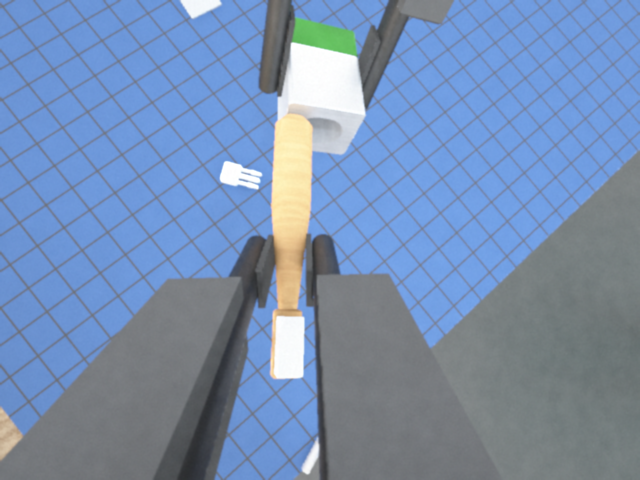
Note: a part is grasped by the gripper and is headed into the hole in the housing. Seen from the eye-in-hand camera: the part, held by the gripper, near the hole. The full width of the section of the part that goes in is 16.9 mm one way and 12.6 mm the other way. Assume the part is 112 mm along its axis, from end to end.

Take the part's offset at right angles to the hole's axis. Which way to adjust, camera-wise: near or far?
Far.

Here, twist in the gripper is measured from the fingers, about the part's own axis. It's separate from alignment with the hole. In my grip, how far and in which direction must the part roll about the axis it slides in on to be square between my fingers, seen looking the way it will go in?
13.4° counterclockwise

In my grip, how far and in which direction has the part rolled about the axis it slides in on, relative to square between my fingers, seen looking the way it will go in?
13.4° clockwise

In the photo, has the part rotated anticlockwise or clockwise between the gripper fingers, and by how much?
It has rotated 13.4° clockwise between the fingers.

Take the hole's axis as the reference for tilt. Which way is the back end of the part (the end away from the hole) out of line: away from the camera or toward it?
Away from the camera

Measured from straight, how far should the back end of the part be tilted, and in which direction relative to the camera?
9.0°, toward the camera

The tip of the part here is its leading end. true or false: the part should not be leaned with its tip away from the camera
false

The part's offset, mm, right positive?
-12 mm

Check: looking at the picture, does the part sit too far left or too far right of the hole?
Too far left

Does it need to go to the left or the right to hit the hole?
right

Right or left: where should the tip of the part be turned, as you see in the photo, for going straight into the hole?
left

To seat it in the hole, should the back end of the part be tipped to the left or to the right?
right
